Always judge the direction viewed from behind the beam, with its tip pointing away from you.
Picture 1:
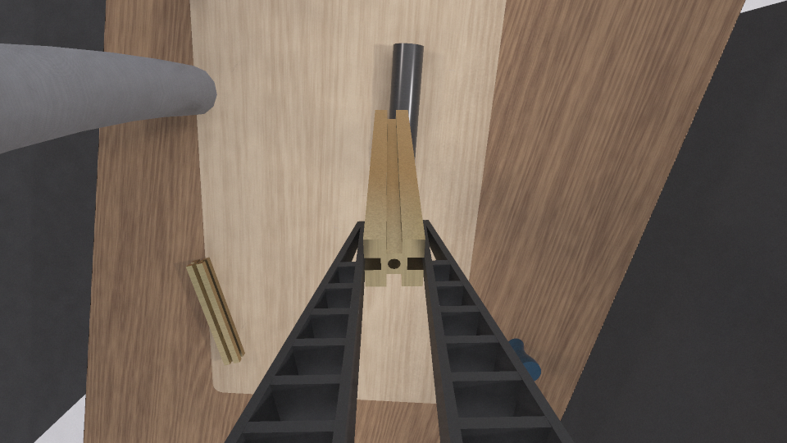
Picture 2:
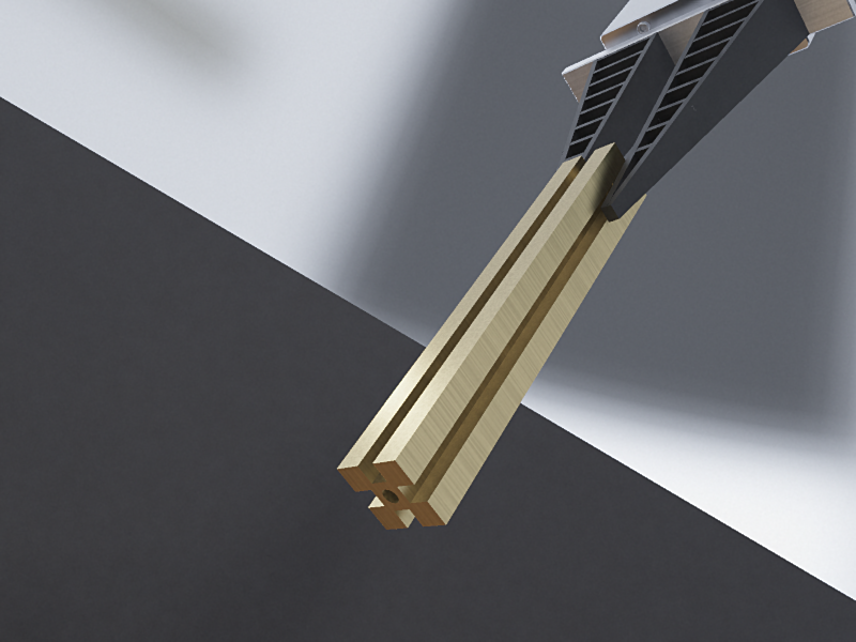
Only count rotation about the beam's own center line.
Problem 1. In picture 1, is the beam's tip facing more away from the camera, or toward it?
away
